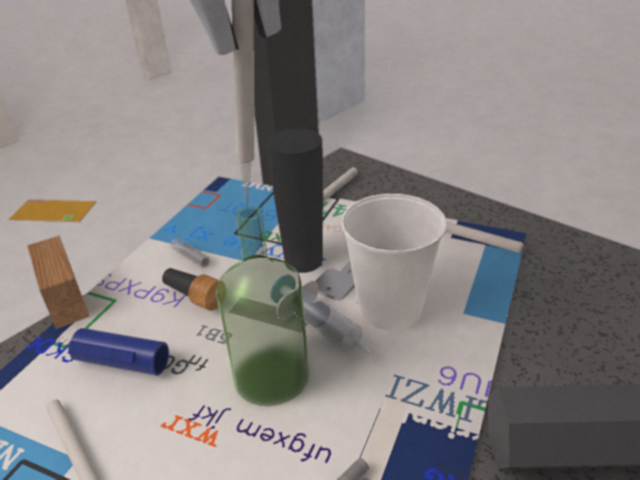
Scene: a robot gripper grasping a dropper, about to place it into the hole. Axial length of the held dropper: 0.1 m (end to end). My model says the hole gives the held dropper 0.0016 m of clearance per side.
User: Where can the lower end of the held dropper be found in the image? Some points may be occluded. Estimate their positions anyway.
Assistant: [246, 204]
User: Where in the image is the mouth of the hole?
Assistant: [249, 213]
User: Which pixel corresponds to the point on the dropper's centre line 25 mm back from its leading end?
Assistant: [245, 160]
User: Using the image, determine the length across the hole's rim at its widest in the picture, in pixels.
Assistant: 18
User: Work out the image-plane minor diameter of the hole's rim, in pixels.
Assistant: 10
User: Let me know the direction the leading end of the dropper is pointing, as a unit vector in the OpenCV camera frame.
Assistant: [-0.07, 0.72, 0.69]
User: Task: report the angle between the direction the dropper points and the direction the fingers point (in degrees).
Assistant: 16
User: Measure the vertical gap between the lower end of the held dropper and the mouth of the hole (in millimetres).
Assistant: 4.1
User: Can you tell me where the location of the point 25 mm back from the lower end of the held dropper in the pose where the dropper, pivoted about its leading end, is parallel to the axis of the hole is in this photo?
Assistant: [240, 156]
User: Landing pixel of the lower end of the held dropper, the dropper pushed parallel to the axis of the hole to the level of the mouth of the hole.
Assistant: [247, 212]
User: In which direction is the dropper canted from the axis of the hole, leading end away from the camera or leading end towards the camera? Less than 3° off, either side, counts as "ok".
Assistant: Away
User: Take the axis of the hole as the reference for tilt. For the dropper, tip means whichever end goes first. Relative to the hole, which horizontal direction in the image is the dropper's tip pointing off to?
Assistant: Left
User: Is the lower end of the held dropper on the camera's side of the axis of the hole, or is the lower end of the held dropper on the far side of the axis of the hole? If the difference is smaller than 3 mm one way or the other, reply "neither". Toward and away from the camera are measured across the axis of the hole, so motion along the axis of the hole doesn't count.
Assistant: neither
